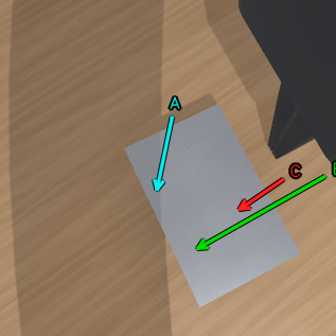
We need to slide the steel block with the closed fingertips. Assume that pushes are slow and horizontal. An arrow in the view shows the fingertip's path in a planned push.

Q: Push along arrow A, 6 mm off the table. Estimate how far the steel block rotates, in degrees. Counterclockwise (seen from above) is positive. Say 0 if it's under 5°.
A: 25
